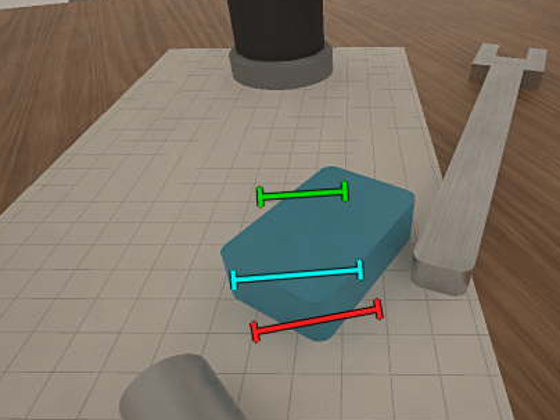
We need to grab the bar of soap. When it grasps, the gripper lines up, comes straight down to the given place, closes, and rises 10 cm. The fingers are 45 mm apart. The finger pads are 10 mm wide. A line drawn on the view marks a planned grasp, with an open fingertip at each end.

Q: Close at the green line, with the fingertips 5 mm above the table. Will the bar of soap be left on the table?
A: Yes.
